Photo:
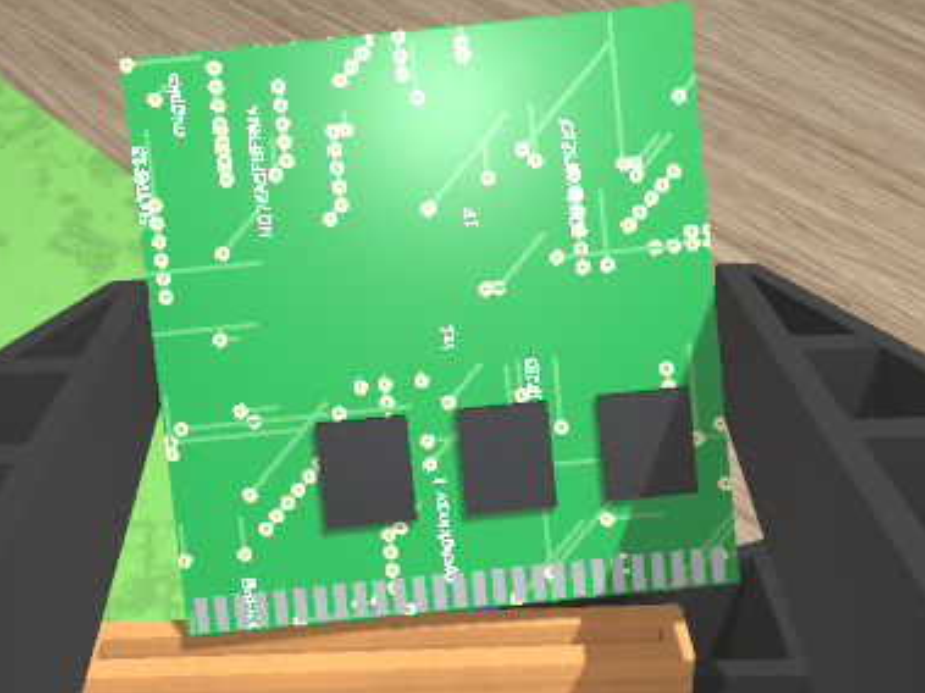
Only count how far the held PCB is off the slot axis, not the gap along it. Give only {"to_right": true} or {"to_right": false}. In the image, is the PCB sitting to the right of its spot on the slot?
{"to_right": true}

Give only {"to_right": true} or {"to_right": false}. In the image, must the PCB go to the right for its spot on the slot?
{"to_right": false}

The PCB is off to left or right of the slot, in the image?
Right

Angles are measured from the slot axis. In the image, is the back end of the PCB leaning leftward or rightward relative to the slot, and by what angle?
Leftward, 4°

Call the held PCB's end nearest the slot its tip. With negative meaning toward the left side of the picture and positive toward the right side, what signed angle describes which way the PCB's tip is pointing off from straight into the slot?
+4°

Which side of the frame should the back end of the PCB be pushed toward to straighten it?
Right

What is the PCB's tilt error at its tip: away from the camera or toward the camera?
The tip is off by 19° toward the camera.

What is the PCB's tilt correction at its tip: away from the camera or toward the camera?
The tip needs 19° away from the camera.

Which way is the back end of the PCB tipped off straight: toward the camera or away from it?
The back end is tipped away from the camera.

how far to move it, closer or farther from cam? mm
closer, 0.8 mm

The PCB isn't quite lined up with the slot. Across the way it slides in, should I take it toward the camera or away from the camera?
toward

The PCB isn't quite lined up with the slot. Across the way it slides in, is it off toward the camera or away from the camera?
away
